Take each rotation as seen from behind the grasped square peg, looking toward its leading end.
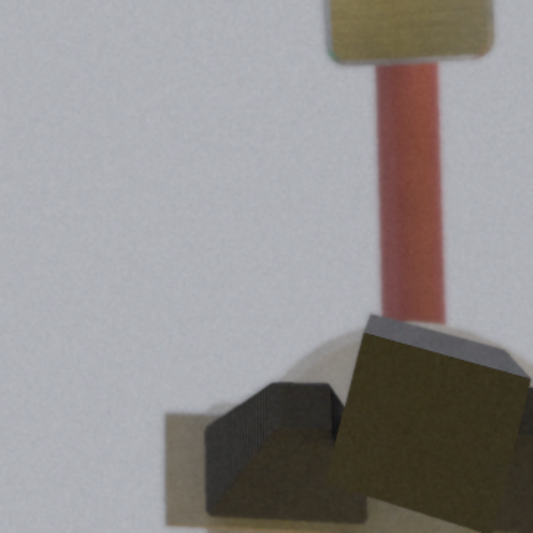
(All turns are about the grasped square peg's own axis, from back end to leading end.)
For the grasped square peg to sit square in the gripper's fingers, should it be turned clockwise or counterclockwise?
Clockwise

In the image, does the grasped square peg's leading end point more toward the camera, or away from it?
Toward
